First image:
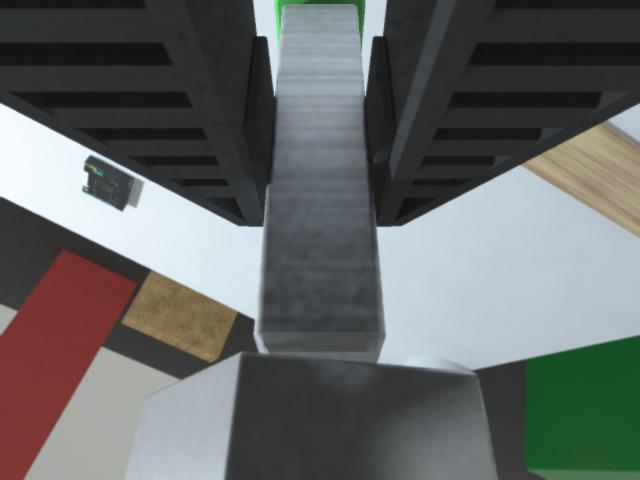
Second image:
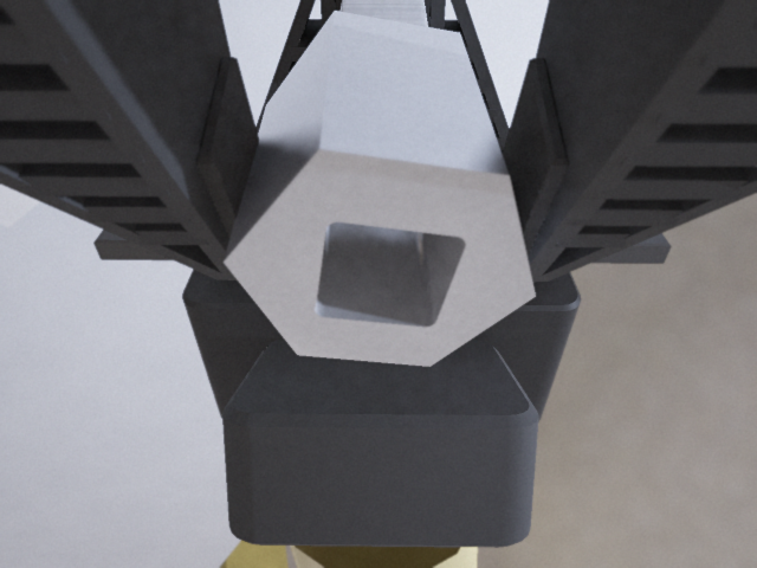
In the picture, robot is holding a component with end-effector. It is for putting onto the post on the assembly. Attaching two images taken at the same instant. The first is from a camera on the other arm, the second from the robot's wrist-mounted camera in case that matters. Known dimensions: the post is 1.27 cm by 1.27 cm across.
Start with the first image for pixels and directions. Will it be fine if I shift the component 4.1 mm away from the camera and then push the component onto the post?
Not yet. Roll the component 10° counterclockwise, as seen from its rear end. Then make that move, and slide it straight on.
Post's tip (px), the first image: (319, 368)
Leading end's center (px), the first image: (324, 408)
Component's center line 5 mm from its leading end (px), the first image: (323, 469)
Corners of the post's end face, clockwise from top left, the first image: (264, 350), (375, 350), (366, 383), (273, 383)
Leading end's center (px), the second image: (379, 121)
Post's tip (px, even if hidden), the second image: (382, 77)
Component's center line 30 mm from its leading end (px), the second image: (385, 268)
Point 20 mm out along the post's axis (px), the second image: (381, 154)
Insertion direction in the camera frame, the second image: [0.01, -0.72, 0.70]
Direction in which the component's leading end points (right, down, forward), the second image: [-0.02, -0.71, 0.70]
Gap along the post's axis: 4.9 mm
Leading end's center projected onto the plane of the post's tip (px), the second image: (379, 104)
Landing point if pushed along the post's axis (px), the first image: (324, 355)
